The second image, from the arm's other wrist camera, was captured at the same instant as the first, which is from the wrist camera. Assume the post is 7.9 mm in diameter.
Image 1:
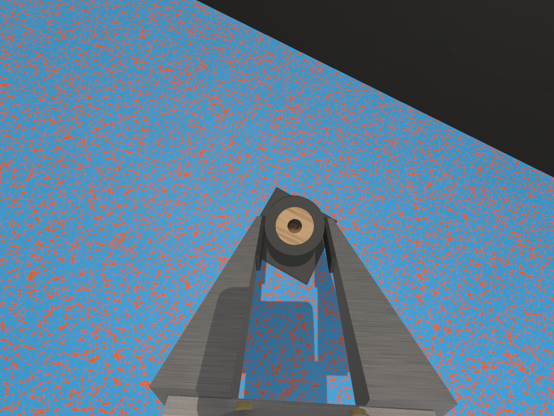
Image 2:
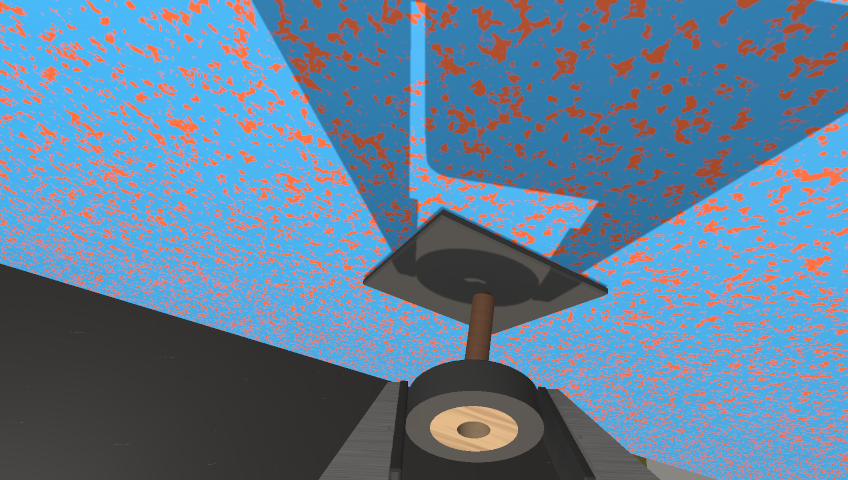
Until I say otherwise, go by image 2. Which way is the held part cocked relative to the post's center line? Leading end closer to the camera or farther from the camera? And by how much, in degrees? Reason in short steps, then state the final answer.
If it were straight, the held part would be seen about 78° from end-on
It's seen about 58° from end-on
Its rear end leans 78 - 58 = 20° closer to the camera, so its leading end points farther from the camera
Final answer: farther, 20°

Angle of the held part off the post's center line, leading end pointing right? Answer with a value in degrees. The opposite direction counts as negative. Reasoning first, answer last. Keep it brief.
Leading end at [472, 397]
10 mm back along its center line: [473, 428]
If it were straight, that would be at [468, 431]
The difference has a component of 4.6 px right
At about 3.36 px/mm, that's 4.6 / 3.36 = 1.4 mm
Its rear end leans asin(1.4 / 10) = 8° that way, so its leading end points left
Final answer: -8
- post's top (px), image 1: [292, 225]
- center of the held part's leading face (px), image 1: [293, 223]
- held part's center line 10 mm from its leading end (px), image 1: [294, 225]
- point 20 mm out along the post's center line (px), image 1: [297, 220]
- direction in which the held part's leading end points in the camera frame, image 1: [0.01, -0.10, 1.00]
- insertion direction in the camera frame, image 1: [-0.11, 0.26, 0.96]
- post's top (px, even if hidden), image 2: [474, 374]
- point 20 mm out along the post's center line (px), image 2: [466, 440]
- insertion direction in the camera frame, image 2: [0.18, -0.83, 0.52]
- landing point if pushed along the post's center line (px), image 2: [475, 374]
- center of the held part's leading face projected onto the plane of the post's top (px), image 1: [291, 225]
